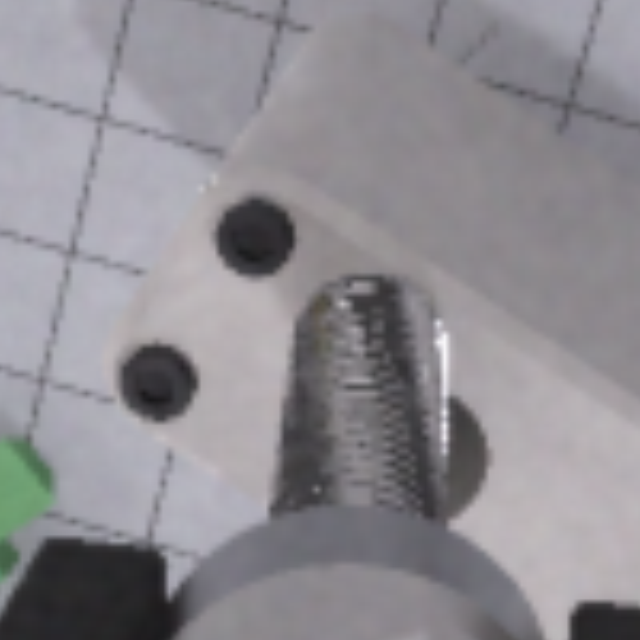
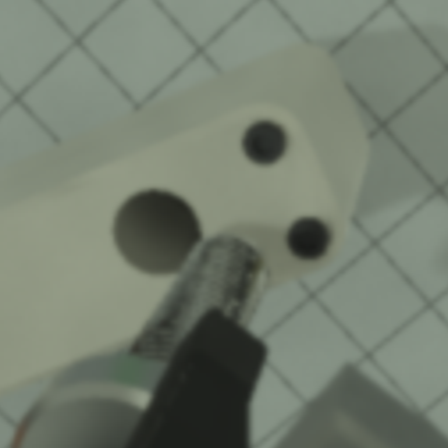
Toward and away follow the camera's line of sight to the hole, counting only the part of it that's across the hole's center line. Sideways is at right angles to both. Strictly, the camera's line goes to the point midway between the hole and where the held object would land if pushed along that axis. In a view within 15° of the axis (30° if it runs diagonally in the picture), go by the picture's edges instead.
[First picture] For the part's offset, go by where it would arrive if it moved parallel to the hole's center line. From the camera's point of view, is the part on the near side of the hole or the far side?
The near side.
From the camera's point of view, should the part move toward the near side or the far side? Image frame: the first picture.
Toward the far side.
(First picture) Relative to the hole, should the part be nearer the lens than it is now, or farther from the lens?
Farther
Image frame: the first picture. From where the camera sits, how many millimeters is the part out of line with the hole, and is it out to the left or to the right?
5.9 mm, to the left
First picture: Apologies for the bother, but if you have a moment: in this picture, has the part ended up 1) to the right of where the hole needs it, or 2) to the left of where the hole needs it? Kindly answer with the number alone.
2
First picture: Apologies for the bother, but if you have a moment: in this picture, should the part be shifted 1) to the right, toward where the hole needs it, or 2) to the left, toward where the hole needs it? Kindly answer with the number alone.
1
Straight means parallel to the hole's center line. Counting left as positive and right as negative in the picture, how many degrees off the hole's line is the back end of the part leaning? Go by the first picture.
-7°
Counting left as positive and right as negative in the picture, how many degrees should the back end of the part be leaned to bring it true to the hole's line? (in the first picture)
7°
